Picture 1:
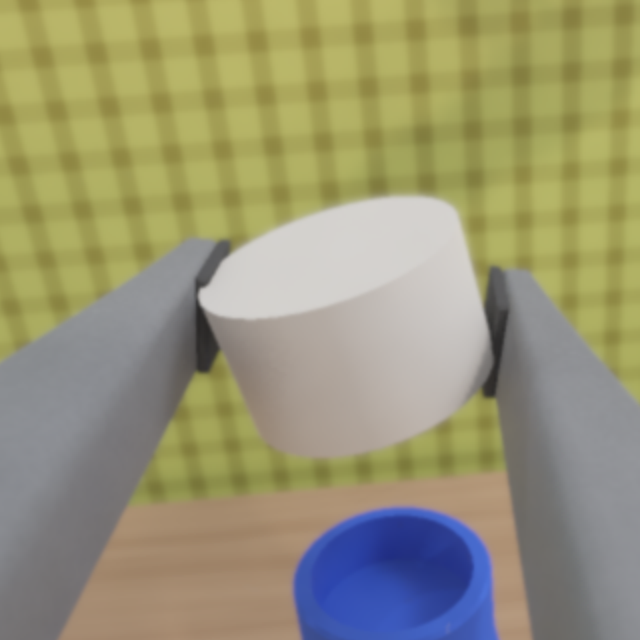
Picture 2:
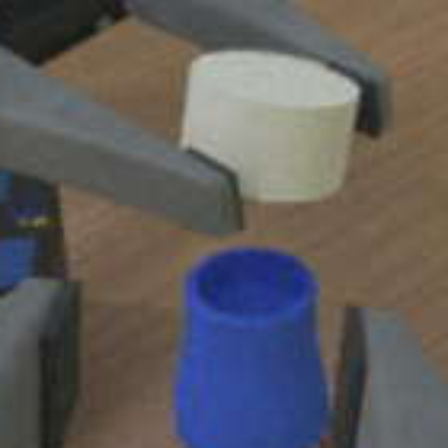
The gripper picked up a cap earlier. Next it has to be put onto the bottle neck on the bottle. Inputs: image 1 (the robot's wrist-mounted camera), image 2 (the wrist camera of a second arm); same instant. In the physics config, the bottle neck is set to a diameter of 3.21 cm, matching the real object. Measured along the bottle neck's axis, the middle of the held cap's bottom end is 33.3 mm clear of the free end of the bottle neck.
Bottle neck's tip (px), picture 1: (392, 568)
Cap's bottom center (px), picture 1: (373, 380)
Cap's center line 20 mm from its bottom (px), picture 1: (331, 259)
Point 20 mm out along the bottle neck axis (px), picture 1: (380, 467)
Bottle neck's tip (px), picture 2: (251, 283)
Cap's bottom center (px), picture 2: (260, 168)
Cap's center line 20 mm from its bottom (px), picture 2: (274, 83)
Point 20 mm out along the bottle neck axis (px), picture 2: (251, 212)
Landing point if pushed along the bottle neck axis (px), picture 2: (260, 289)
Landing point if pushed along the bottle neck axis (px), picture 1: (393, 554)
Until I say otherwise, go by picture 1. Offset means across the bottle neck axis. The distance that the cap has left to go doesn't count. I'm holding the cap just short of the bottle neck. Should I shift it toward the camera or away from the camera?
I should shift it toward the camera.
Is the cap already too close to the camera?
No
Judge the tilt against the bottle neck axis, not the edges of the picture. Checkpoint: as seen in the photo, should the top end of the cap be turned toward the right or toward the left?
right
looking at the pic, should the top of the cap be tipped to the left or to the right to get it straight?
right
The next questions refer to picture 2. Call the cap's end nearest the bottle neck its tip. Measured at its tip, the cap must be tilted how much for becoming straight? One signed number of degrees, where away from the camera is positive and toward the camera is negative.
+8°
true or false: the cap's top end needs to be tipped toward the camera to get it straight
true
